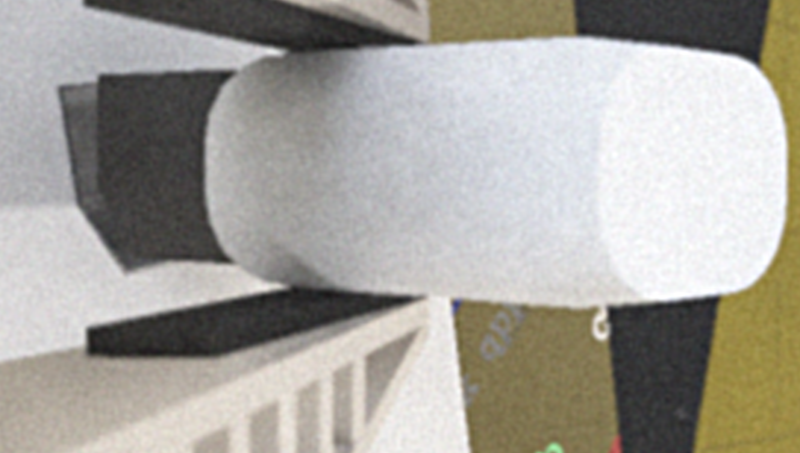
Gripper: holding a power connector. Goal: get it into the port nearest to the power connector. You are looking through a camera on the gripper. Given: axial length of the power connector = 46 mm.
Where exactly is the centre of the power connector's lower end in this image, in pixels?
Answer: (205, 168)

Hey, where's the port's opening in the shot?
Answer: (183, 169)

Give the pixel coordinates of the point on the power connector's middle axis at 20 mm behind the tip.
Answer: (392, 170)

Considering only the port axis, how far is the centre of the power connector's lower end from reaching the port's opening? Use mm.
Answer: 2.6 mm

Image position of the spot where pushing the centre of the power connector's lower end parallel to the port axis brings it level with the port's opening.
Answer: (181, 169)

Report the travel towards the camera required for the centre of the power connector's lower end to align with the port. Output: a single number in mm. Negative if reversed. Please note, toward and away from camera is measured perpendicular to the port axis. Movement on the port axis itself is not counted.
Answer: -0.2

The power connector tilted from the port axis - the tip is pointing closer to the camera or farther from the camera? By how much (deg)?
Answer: 5 degrees farther

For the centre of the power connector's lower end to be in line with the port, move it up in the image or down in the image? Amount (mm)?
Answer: 0.0 mm

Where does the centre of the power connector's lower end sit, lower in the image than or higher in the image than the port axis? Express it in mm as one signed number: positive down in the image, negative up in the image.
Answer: 0.0

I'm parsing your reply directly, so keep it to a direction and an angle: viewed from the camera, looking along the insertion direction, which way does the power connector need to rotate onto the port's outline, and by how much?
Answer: counterclockwise 8°

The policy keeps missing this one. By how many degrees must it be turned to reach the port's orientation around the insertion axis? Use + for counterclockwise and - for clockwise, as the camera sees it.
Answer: 8°
